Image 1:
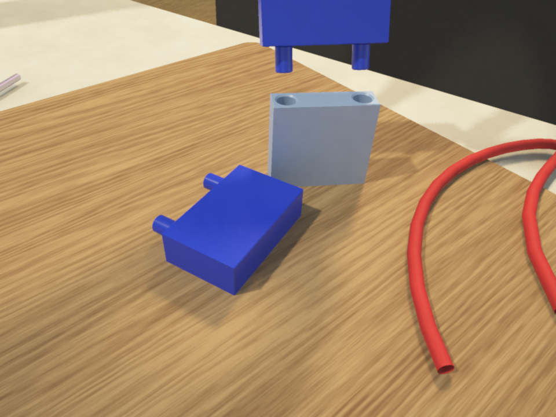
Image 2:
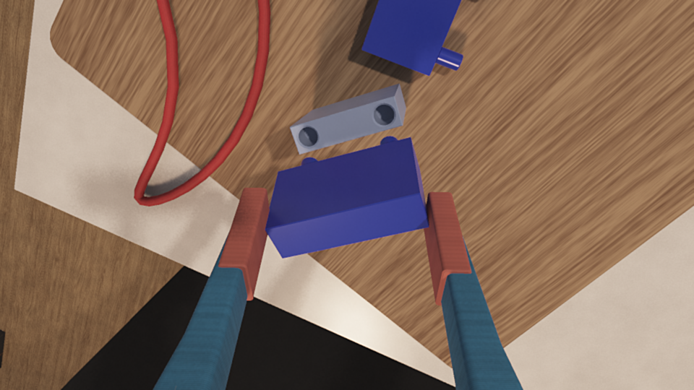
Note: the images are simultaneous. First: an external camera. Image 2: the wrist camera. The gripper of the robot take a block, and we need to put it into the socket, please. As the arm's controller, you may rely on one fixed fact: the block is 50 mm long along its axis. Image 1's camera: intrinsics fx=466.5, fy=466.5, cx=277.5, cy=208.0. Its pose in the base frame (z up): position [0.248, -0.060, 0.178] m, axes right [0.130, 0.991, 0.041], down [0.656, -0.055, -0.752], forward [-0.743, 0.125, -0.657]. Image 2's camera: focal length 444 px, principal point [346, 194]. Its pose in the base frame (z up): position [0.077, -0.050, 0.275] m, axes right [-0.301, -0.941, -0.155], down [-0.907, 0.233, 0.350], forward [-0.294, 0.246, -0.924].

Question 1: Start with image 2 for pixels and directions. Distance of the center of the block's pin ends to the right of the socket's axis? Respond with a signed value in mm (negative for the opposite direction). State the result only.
+3.4
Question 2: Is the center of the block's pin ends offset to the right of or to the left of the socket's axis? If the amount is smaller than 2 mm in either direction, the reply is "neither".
right
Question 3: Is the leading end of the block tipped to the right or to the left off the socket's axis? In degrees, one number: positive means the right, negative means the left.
-7
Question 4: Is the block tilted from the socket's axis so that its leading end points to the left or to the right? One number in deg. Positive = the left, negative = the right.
+7
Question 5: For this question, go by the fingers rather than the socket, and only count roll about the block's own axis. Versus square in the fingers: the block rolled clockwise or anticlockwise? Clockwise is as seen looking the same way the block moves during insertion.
anticlockwise
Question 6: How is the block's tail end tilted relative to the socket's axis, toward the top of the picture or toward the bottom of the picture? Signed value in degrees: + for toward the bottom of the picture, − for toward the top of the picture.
+19
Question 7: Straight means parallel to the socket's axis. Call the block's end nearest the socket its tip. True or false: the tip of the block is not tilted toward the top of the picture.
False
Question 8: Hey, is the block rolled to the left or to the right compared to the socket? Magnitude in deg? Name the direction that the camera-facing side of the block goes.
right, 1 degree
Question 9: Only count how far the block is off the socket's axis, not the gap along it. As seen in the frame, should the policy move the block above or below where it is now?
Above
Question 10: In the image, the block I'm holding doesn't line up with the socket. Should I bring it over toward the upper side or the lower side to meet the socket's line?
upper
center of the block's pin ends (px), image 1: [322, 70]
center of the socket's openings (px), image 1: [325, 98]
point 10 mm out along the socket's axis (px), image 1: [327, 79]
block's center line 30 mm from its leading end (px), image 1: [322, 5]
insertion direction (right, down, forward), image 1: [-0.04, 0.75, 0.66]
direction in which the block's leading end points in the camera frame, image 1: [0.03, 0.93, 0.37]
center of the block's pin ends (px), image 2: [349, 153]
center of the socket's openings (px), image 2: [344, 126]
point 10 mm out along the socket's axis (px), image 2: [341, 131]
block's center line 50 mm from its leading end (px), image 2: [346, 228]
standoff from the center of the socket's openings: 9.2 mm
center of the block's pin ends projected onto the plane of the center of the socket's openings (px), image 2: [351, 148]
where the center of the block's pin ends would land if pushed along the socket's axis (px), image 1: [320, 88]
